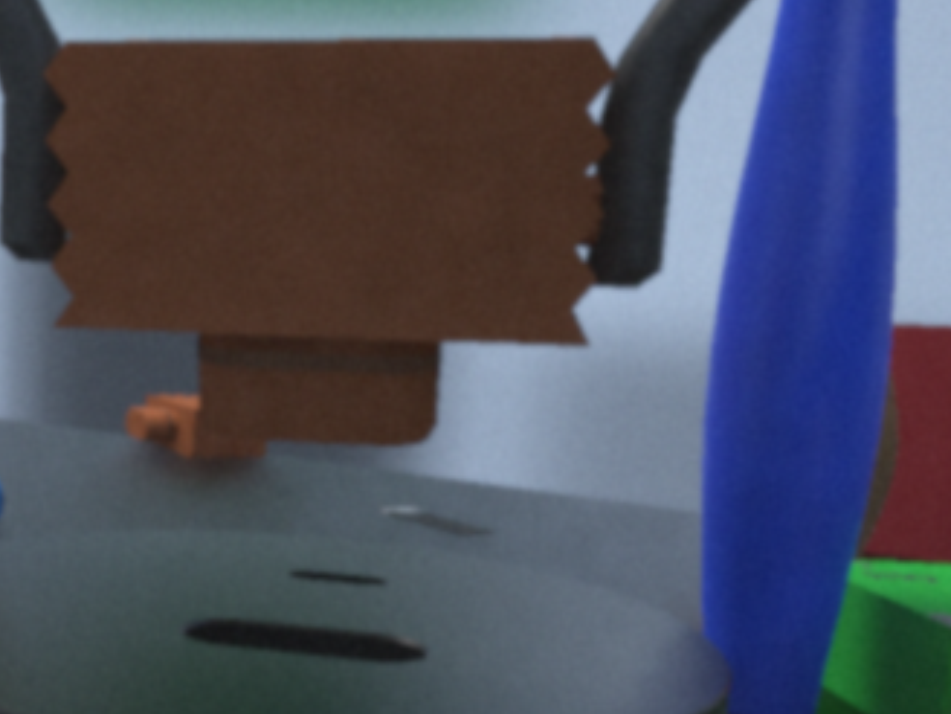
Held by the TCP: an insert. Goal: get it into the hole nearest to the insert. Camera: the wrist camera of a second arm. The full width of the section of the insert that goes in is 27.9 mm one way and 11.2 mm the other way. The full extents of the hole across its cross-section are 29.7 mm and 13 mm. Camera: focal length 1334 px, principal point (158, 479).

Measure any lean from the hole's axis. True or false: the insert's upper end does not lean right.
true

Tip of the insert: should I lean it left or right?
Left.

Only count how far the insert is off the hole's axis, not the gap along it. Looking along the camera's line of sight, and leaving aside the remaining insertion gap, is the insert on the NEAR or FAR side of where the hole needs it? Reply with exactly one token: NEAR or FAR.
NEAR

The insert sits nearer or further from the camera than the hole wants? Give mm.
Nearer, 2.7 mm.

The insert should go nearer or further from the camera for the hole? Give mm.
Further, 2.7 mm.

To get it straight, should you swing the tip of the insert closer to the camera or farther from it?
closer
